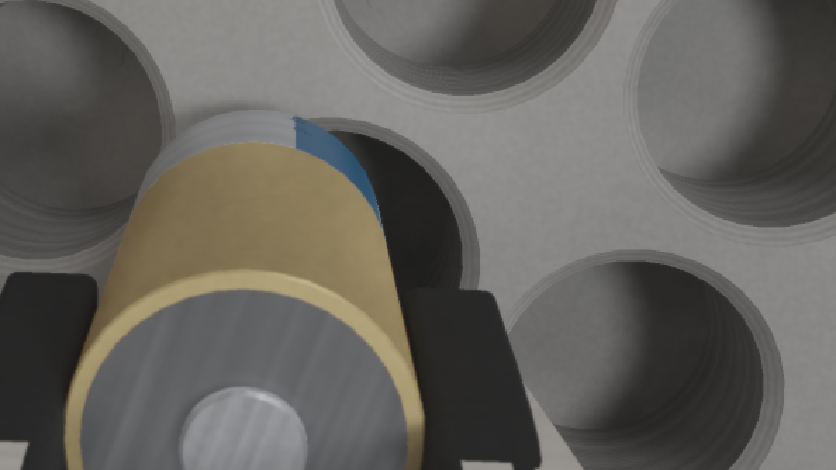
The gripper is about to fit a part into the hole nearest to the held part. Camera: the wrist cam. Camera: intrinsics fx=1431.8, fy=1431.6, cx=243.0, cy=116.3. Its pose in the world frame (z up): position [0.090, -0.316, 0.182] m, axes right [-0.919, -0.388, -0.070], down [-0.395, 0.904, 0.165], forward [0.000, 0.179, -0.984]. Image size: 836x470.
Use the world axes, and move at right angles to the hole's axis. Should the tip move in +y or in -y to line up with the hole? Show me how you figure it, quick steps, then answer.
Move right ≈ 7.7 mm, along [-0.92, -0.39, 0.00]
Move down in the image ≈ 4.7 mm, along [-0.39, 0.92, 0.00]
y: 7.7 × -0.39 + 4.7 × 0.92 = 1.3 mm
Answer: +y
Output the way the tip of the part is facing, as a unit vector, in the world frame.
[0.07, -0.04, -1.00]
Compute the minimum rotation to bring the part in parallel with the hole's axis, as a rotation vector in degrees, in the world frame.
[3, 4, 0]
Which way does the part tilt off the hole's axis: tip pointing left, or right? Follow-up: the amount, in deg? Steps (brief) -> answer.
Tip at (256, 228)
50 mm back along its center line: (243, 444)
If it were straight, that would be at (212, 399)
The difference has a component of 30.5 px right
At about 14.03 px/mm, that's 30.5 / 14.03 = 2.2 mm
Its tail end leans asin(2.2 / 50) = 3° that way, so its tip points left
Answer: 3° left
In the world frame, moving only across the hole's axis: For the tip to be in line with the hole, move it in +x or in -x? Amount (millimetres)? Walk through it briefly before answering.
Move right ≈ 7.7 mm, along [-0.92, -0.39, 0.00]
Move down in the image ≈ 4.7 mm, along [-0.39, 0.92, 0.00]
x: 7.7 × -0.92 + 4.7 × -0.39 = -8.9 mm
Answer: 8.9 mm -x
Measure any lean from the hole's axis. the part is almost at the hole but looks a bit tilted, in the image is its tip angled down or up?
its tip is angled up.
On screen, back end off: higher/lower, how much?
Lower, 4°
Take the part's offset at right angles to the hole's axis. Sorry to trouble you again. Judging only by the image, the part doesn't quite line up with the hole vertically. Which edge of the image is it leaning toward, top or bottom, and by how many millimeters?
Top, 4.7 mm
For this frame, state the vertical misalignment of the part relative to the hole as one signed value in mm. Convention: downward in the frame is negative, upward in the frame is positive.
+4.7 mm
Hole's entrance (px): (329, 264)
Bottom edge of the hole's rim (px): (328, 391)
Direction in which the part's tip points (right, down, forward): [0.03, -0.23, 0.97]
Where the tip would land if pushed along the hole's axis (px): (258, 221)
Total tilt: 5°
